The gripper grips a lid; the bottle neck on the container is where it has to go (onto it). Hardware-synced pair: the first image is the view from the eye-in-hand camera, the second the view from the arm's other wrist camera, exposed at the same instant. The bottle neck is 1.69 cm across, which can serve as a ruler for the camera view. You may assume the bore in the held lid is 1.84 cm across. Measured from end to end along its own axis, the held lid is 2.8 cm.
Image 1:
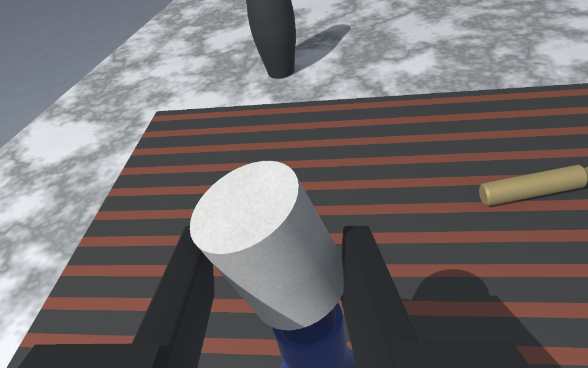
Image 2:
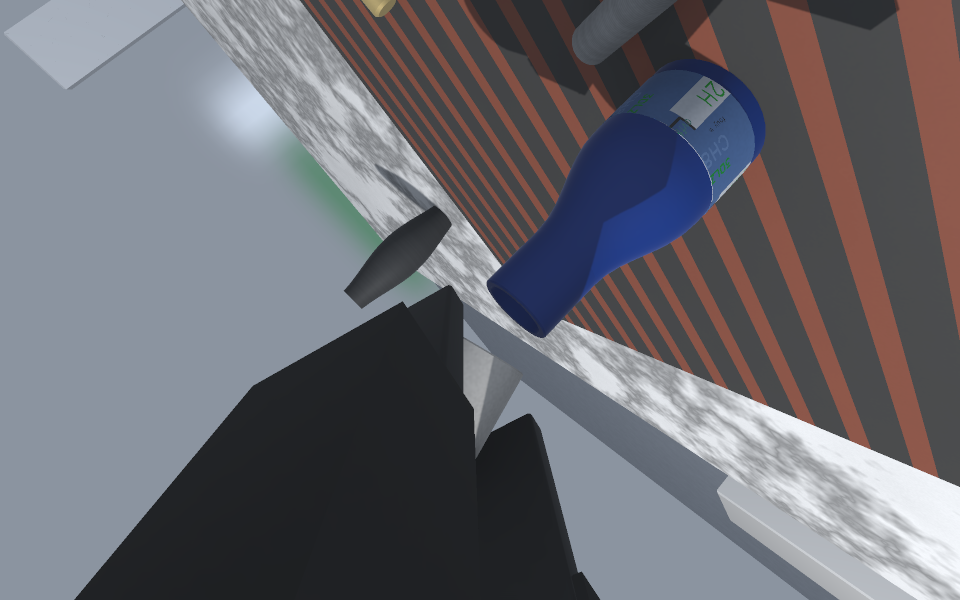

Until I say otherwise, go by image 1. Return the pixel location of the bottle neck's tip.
(306, 317)

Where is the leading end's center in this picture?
(299, 283)

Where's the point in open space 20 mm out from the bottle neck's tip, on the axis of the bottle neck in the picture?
(294, 263)

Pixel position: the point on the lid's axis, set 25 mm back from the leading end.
(248, 212)

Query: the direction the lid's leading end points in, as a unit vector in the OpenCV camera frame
[0.39, 0.67, 0.63]

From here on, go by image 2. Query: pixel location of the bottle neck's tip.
(514, 310)

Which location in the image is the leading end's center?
(476, 346)

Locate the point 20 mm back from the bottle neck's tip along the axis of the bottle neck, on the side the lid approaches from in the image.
(446, 379)

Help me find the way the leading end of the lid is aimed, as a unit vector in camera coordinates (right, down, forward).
[0.51, -0.86, 0.11]

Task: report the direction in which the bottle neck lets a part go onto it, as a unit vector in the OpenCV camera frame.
[0.70, -0.69, 0.18]

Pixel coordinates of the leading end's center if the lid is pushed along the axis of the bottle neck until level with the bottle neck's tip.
(511, 309)

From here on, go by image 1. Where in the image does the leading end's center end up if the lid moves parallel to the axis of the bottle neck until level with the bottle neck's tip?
(305, 311)

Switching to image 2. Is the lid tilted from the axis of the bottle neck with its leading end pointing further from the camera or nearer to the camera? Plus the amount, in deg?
Nearer, 4.7°

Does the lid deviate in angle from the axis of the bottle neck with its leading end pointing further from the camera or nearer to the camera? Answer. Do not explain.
Nearer

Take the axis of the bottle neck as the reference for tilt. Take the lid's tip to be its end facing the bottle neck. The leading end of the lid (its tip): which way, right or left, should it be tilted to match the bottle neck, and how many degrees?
Right, 14.1°

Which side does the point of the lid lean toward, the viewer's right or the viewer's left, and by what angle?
The viewer's left, 14.1°

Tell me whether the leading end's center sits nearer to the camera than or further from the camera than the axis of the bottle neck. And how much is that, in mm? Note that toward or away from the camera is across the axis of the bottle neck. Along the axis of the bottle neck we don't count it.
Further, 2 mm

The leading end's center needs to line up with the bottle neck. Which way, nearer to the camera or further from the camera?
Nearer

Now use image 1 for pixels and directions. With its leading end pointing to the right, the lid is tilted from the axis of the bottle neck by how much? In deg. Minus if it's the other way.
14.8
